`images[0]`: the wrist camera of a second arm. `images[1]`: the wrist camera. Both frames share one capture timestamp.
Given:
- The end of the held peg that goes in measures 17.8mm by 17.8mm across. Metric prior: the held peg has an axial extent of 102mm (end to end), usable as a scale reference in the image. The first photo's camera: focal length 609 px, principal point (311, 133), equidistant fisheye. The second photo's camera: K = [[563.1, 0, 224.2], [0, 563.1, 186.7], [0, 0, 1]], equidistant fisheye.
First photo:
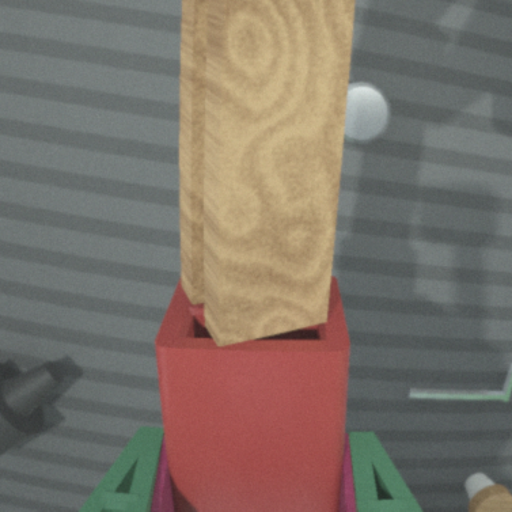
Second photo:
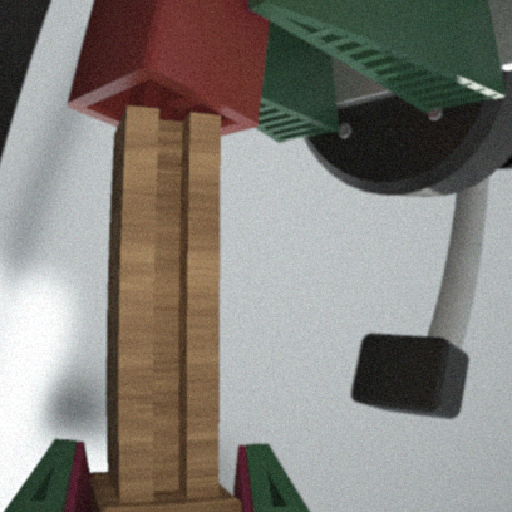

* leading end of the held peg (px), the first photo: (251, 304)
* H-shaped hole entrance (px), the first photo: (255, 307)
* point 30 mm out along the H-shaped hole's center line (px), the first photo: (255, 126)
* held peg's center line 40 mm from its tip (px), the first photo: (260, 55)
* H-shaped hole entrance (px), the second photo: (160, 114)
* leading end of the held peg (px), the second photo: (164, 125)
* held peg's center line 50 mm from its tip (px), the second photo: (159, 382)
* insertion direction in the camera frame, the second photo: [0.12, -0.95, 0.27]
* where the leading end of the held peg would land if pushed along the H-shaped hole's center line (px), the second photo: (165, 118)
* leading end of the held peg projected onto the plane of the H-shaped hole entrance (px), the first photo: (251, 312)
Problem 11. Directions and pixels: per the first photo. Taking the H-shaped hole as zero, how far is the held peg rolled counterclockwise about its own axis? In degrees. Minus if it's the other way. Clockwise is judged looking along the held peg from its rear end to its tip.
26
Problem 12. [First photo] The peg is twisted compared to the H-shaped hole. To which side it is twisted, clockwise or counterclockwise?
Counterclockwise
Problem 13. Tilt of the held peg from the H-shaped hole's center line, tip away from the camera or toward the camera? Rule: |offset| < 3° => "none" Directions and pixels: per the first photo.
away
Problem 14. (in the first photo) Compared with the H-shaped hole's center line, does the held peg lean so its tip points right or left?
left
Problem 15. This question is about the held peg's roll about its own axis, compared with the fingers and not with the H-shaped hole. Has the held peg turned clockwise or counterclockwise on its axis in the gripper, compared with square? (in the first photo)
clockwise
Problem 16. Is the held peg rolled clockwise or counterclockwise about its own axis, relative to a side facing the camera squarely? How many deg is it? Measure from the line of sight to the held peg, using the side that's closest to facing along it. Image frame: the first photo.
counterclockwise, 24°
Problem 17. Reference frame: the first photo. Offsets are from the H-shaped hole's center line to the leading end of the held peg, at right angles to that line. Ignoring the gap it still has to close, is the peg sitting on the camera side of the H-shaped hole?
Yes
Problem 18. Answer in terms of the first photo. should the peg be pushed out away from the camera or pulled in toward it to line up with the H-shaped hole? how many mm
pushed out away from the camera, 1.8 mm
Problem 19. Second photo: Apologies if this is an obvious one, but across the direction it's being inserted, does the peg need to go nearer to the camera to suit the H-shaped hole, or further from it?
nearer
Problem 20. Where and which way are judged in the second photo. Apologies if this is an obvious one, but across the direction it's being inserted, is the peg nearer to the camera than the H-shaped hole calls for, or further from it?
further
